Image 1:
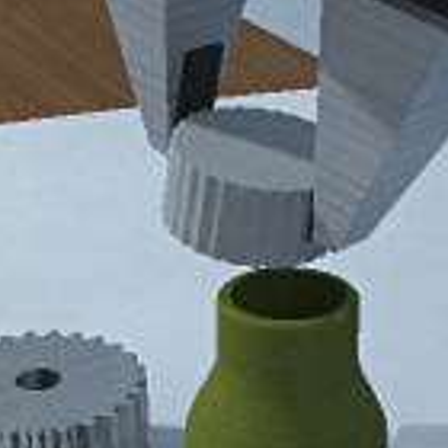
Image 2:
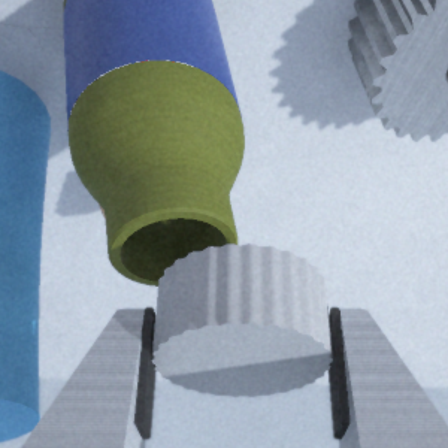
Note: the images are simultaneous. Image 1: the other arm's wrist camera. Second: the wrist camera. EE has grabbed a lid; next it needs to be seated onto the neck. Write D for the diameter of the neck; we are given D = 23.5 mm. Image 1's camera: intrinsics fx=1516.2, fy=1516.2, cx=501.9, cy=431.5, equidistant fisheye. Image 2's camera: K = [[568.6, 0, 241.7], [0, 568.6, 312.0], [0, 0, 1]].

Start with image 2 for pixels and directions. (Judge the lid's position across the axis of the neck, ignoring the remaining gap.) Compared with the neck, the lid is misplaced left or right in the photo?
Right
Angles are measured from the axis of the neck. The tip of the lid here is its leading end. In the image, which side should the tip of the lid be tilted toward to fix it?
Left
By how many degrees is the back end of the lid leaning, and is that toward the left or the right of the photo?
10°, toward the left.
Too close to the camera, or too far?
Too far.
